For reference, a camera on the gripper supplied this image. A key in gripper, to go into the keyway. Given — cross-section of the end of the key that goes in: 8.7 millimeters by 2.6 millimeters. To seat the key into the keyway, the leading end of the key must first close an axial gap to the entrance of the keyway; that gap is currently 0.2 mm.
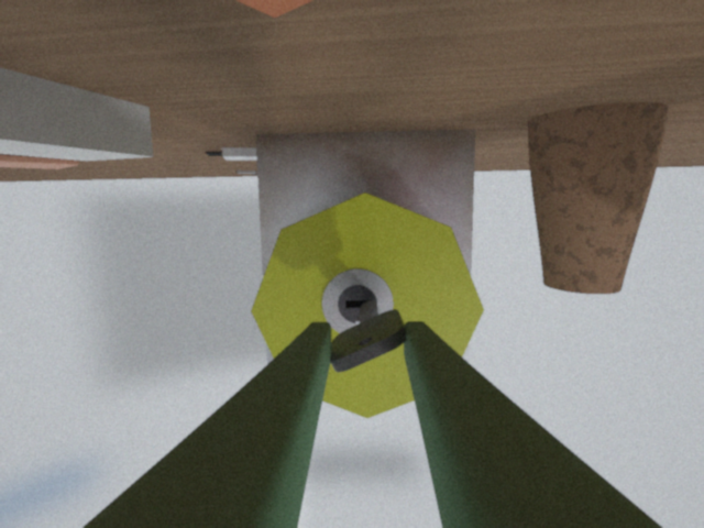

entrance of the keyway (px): (357, 304)
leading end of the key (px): (367, 305)
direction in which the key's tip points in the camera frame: [0.03, -0.15, 0.99]
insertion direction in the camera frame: [0.03, -0.15, 0.99]
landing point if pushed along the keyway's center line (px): (367, 305)
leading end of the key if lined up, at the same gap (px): (357, 304)

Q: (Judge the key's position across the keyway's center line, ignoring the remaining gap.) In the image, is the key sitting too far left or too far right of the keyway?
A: Right

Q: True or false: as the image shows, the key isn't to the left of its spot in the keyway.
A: True

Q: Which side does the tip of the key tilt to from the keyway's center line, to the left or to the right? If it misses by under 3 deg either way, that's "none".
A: none

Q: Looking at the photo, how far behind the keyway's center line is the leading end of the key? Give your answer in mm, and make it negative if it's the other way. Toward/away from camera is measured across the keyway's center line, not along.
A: 0.4

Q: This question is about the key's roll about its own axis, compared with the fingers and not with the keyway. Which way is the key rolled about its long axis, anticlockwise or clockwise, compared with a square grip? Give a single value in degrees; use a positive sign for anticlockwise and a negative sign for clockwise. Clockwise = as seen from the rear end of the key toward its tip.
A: 25

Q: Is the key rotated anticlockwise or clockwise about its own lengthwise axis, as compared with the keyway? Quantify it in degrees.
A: anticlockwise, 25 deg

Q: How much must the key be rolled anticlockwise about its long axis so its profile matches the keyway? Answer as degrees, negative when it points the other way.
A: -25
